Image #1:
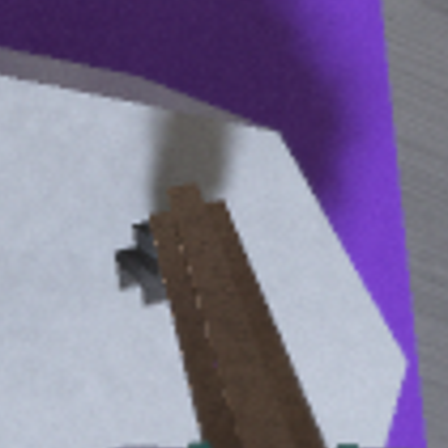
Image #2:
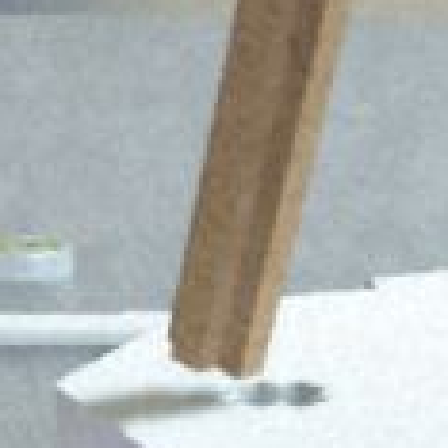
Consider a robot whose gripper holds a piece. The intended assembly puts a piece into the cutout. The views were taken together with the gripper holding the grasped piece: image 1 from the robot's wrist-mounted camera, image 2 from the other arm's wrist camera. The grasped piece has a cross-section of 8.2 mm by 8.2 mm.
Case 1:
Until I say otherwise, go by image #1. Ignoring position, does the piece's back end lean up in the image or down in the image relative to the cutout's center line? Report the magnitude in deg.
Down, 4°

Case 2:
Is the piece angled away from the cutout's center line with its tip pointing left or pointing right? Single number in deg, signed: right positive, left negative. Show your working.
Tip at (188, 220)
50 mm back along its center line: (252, 419)
If it were straight, that would be at (438, 371)
The difference has a component of 171.5 px left
At about 12.07 px/mm, that's 171.5 / 12.07 = 14.2 mm
Its back end leans asin(14.2 / 50) = 16° that way, so its tip points right
Final answer: 16

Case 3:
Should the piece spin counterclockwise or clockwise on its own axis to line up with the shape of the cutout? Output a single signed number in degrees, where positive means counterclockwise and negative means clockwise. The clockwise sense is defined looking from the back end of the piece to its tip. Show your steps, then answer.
Across its tip, its midline runs from (150, 228) to (226, 212)
Matched to the cutout, that would run from (150, 225) to (226, 215)
So it's rolled about 4° counterclockwise
Final answer: -4

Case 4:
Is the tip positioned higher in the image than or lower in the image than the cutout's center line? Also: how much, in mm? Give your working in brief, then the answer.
Tip at (188, 220), cutout at (158, 261)
Gap along the axis ≈ 3.4 mm
Pushed straight in, it lands at (176, 213)
Its miss has a component of 46.9 px up in the image
Scale that way ≈ 8.81 px/mm
Offset = 46.9 / 8.81 = 5.3 mm
Final answer: Higher, 5.3 mm
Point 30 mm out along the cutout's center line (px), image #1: (277, 345)
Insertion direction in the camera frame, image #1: [-0.27, -0.16, 0.95]
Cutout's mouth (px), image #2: (278, 392)
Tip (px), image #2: (214, 359)
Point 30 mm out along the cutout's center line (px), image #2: (272, 41)
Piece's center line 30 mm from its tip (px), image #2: (289, 25)
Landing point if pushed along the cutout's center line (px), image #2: (215, 397)

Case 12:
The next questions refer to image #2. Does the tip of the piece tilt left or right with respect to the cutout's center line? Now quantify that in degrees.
Left, 13°

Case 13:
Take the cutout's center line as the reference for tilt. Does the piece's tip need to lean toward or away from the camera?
It needs to lean toward the camera.

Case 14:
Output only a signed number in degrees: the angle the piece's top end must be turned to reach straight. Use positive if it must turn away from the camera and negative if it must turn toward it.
11

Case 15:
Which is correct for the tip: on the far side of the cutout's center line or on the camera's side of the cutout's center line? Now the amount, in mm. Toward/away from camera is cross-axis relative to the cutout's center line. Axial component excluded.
Camera's side, 1.6 mm

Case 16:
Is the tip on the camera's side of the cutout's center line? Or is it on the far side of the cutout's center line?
Camera's side
